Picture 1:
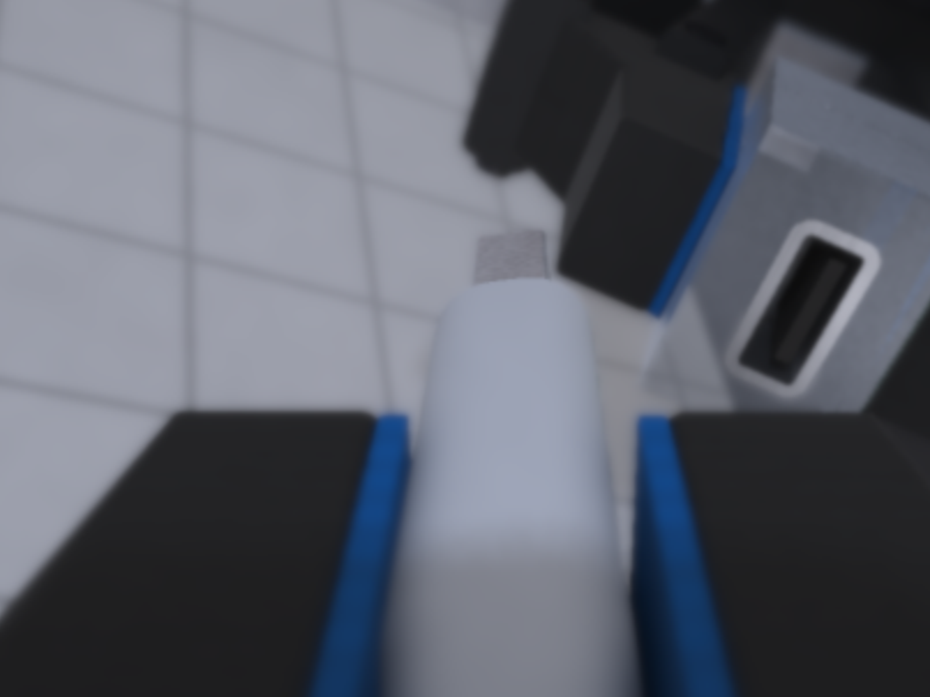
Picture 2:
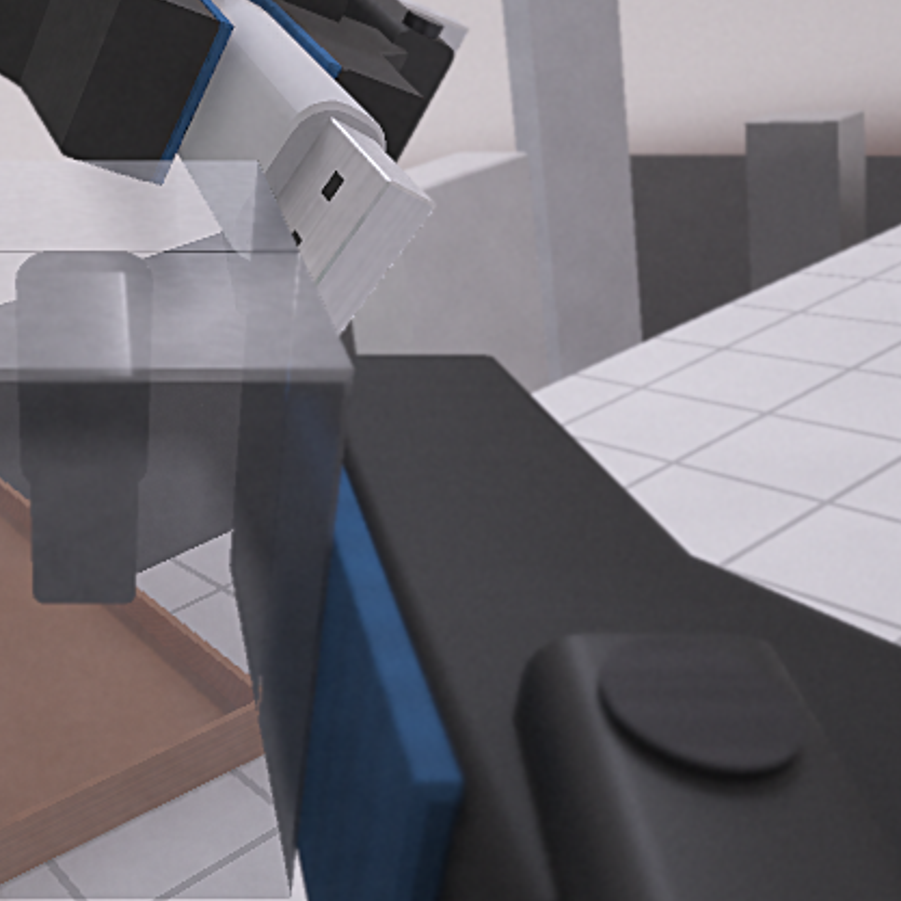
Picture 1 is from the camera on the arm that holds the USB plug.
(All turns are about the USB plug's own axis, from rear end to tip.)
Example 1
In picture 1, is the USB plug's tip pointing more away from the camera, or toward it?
Away

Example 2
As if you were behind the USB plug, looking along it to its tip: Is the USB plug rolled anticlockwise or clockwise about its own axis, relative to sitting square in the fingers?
Anticlockwise
